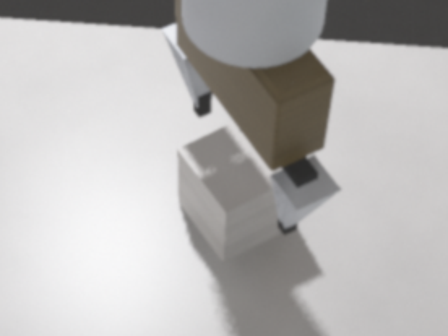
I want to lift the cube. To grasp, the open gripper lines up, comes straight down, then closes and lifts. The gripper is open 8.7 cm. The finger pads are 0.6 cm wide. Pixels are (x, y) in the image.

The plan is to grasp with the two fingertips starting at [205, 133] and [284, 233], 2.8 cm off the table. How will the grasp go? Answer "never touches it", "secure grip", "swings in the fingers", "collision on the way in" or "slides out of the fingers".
secure grip
